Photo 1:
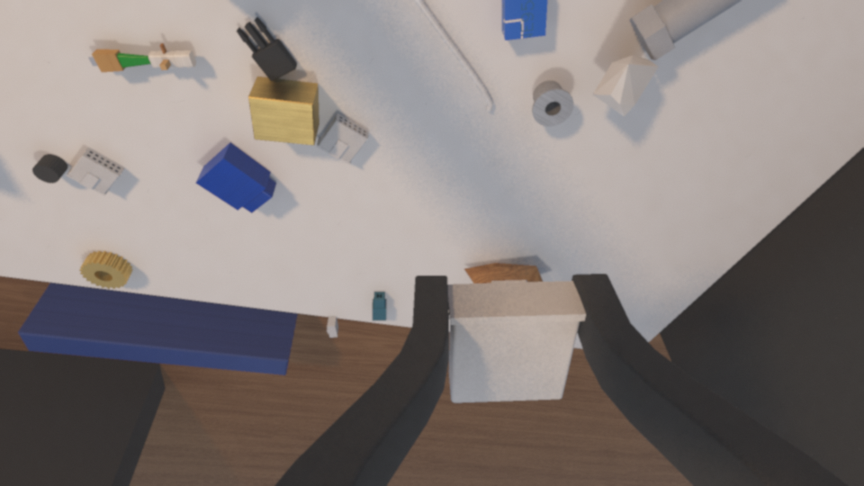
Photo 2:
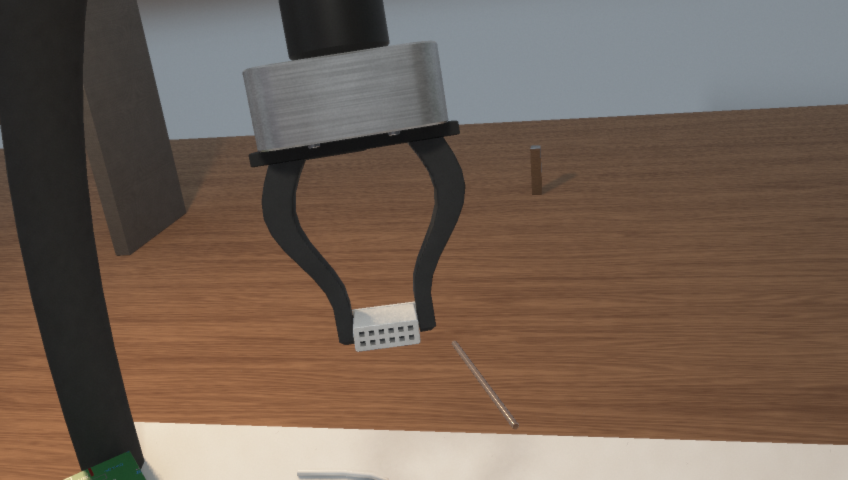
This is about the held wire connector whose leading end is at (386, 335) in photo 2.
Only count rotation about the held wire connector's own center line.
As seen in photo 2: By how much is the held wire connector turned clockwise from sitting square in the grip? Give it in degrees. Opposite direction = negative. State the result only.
2

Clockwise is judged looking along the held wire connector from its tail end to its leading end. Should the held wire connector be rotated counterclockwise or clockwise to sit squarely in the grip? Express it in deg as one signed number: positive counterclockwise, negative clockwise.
-2

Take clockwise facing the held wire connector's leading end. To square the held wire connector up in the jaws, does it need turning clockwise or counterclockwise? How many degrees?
Counterclockwise, 2°

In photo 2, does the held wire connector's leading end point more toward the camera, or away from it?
Toward

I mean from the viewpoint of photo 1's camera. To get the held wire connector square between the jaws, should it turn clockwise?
Yes
